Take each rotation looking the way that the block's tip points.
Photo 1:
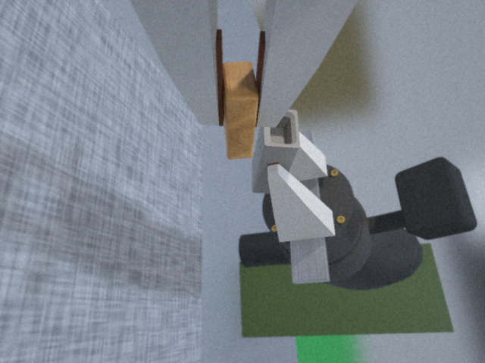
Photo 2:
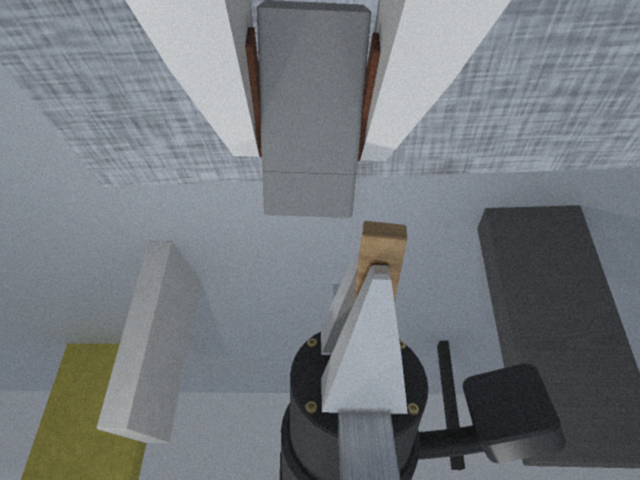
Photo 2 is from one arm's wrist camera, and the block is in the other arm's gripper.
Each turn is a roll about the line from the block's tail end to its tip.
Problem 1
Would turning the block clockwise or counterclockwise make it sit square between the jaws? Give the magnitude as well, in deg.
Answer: clockwise, 8 degrees

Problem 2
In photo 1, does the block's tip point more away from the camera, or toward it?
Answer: away

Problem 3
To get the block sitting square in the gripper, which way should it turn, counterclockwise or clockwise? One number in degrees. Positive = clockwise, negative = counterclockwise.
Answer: +8
